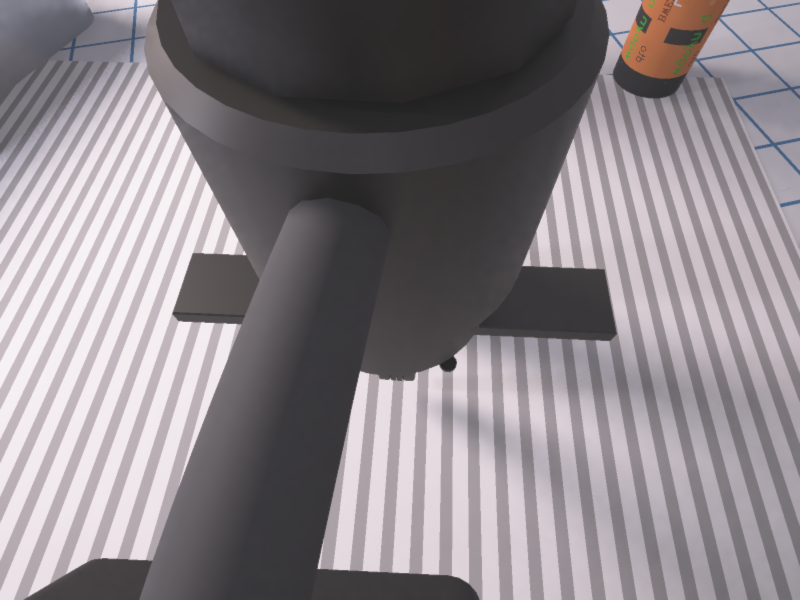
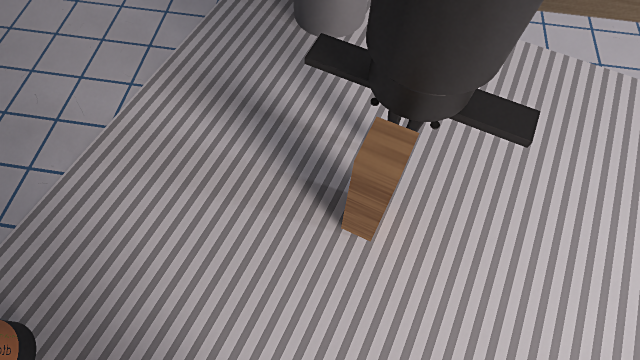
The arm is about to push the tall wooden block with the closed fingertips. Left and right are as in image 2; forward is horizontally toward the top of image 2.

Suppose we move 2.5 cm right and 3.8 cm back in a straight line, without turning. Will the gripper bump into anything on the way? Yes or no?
Yes
